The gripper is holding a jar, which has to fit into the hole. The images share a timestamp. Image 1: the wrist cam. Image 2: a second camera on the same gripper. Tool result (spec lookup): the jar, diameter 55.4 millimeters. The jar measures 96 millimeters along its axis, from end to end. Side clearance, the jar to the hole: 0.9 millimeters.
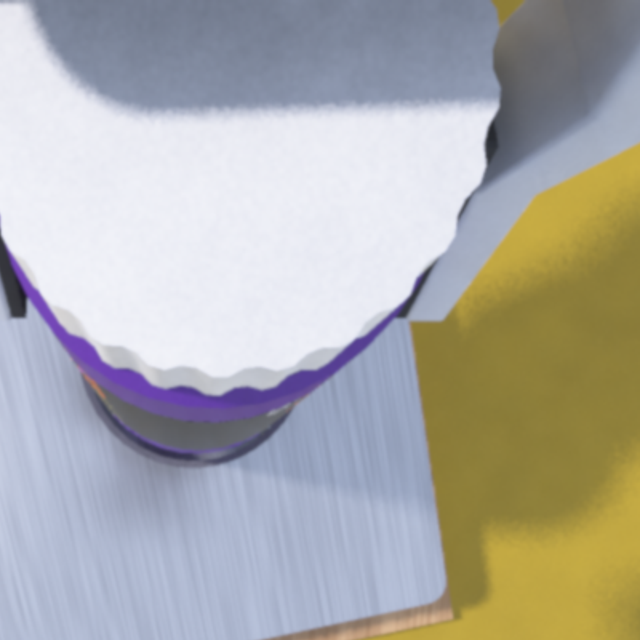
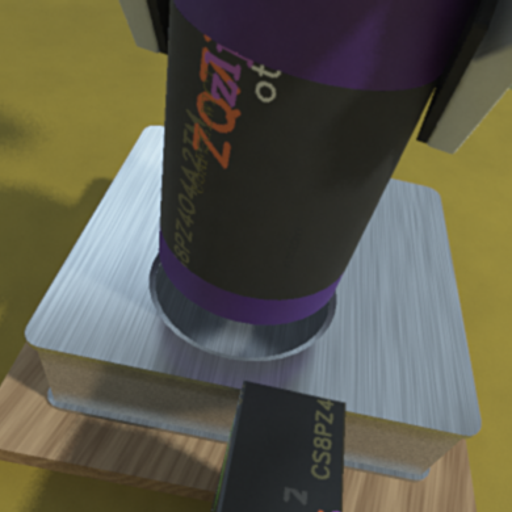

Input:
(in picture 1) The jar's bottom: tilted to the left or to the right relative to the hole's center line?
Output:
right
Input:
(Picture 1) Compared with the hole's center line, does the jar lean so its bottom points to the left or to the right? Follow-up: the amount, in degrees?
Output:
2 deg right
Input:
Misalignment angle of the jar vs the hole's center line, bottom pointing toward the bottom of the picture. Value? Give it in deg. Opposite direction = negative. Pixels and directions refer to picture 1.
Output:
0
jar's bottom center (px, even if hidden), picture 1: (197, 337)
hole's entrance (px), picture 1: (194, 348)
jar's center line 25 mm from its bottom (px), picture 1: (201, 307)
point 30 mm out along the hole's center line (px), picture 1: (204, 316)
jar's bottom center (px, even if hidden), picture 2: (250, 256)
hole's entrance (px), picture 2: (245, 282)
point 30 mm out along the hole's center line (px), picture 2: (260, 208)
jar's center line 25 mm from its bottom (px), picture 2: (268, 189)
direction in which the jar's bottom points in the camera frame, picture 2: [-0.20, 0.61, 0.76]
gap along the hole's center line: 11.7 mm
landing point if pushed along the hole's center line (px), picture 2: (245, 282)
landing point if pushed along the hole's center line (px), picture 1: (194, 348)
